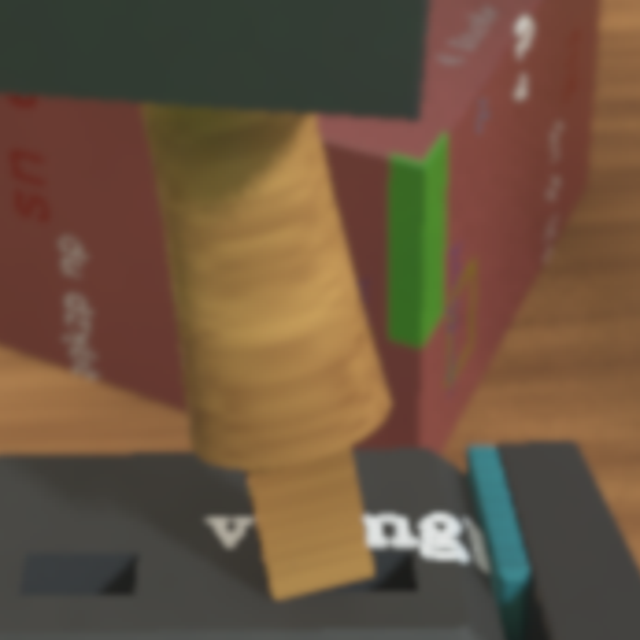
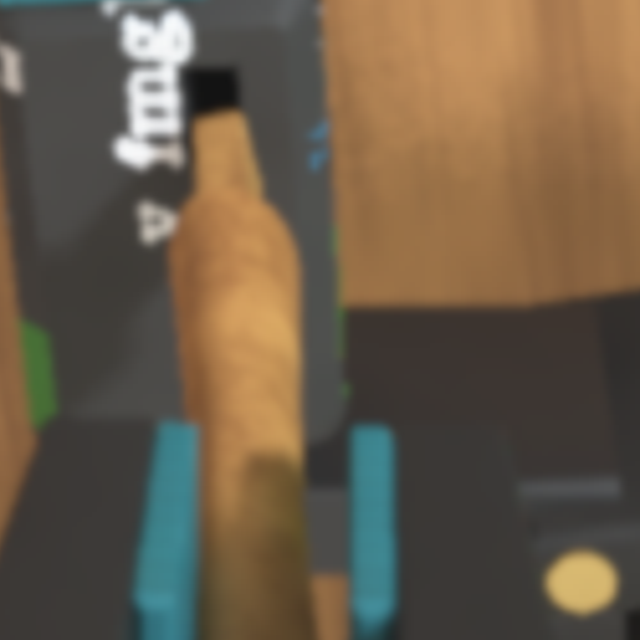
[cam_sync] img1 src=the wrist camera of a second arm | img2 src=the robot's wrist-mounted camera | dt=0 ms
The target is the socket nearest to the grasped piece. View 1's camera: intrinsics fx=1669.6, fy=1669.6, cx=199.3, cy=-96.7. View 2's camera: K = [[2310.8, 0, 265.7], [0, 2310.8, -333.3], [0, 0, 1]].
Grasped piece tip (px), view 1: (319, 571)
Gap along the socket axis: 0.6 mm
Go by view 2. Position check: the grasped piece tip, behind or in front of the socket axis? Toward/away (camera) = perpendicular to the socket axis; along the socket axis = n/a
Behind
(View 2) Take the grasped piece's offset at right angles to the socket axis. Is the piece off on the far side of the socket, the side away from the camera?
Yes
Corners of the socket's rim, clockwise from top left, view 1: (298, 550), (412, 549), (418, 591), (301, 593)
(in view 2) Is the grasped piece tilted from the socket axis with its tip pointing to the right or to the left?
Left
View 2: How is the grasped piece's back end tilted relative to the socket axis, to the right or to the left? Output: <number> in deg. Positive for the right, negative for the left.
4
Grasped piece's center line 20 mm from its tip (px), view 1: (263, 286)
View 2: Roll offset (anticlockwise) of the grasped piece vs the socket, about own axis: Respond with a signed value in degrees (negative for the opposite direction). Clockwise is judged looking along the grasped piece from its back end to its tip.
9
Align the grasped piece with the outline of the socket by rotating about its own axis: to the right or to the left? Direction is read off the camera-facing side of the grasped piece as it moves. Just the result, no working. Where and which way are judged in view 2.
Right
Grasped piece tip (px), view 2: (227, 151)
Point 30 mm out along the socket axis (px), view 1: (357, 112)
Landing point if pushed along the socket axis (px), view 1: (319, 580)
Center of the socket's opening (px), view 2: (212, 114)
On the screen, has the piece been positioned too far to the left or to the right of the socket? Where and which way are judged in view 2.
It has been positioned too far to the right.
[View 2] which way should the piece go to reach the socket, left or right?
left
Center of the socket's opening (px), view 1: (357, 570)
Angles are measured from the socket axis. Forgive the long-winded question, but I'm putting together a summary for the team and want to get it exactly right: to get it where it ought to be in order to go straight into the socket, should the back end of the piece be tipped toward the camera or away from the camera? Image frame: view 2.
Toward
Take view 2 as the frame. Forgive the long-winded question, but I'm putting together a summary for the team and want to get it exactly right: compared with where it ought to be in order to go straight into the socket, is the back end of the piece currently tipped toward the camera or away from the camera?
Away
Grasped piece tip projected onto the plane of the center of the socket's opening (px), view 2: (228, 146)
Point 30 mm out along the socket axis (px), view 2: (193, 394)
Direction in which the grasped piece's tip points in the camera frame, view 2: [-0.05, -0.44, 0.90]
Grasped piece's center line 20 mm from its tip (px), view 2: (240, 371)
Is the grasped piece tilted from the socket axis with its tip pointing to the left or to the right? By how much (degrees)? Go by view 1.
9° right
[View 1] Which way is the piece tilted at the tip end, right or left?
Right
